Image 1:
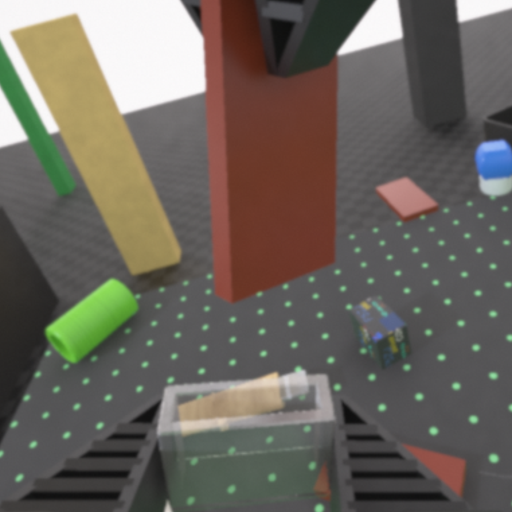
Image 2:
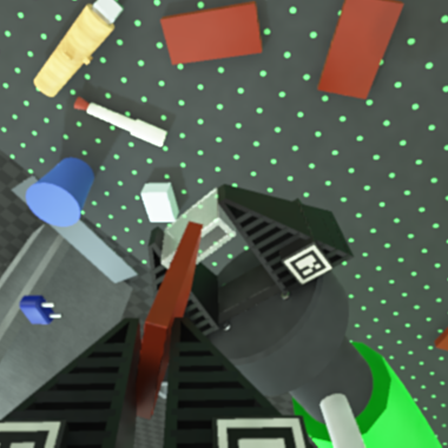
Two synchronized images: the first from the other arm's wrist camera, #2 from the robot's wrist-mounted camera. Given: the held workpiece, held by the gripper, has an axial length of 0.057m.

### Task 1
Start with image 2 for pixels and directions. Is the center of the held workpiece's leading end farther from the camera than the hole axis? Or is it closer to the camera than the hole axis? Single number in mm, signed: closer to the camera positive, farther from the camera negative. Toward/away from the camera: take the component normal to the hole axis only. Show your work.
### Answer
Image 2: leading end at (189, 256), hole at (197, 249)
Image 1: leading end at (280, 278), hole at (248, 401)
Let g be the gap along the axis, d the offset away from image 2's camera, and s the offset to the right in image 2
s ≈ -3.2 mm
In image 2 it looks 2.8 mm out along the axis: 0.62 g + 0.78 d + 0.01 s = 2.8
In image 1 it looks 23.5 mm out along the axis: 0.64 g - 0.54 d - 0.55 s = 23.5
Solving: g = 22.2 mm, d = -14.0 mm
Final answer: 14.0
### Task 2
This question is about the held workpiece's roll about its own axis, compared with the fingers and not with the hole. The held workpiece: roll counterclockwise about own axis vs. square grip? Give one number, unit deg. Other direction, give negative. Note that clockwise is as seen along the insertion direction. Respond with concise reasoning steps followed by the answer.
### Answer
Across its leading end, its midline runs from (182, 254) to (196, 258)
Square in the fingers, that would run from (182, 256) to (196, 257)
So it's rolled about 10° clockwise
Final answer: -10
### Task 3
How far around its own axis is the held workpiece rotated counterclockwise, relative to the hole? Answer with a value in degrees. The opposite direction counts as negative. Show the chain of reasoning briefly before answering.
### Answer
Across its leading end, its midline runs from (182, 254) to (196, 258)
Matched to the hole, that would run from (184, 251) to (194, 261)
So it's rolled about 38° counterclockwise
Final answer: 38
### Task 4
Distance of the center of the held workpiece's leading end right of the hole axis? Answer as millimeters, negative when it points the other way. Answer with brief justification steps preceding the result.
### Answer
Leading end at (189, 256), hole at (197, 249)
Gap along the axis ≈ 22.1 mm
Pushed straight in, it lands at (190, 222)
Its miss has a component of 7.4 px left
Scale that way ≈ 2.3 px/mm
Offset = 7.4 / 2.3 = 3.2 mm
Final answer: -3.2
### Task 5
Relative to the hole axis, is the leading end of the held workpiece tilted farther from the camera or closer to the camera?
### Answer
farther
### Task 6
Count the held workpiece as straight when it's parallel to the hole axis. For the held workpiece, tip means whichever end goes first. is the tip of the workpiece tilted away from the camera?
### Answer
yes
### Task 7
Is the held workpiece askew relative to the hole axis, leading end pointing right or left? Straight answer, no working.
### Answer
right
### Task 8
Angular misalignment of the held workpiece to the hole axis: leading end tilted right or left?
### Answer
right
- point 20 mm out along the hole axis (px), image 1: (245, 328)
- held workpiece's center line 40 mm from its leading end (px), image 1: (277, 86)
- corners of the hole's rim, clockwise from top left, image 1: (176, 394), (316, 383), (321, 408), (172, 421)
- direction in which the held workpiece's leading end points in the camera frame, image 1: [0.00, 0.97, 0.23]
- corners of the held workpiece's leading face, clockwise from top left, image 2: (188, 220), (203, 224), (190, 290), (176, 287)
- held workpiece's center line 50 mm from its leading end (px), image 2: (155, 351)
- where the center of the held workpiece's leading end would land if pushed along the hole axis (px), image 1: (279, 354)
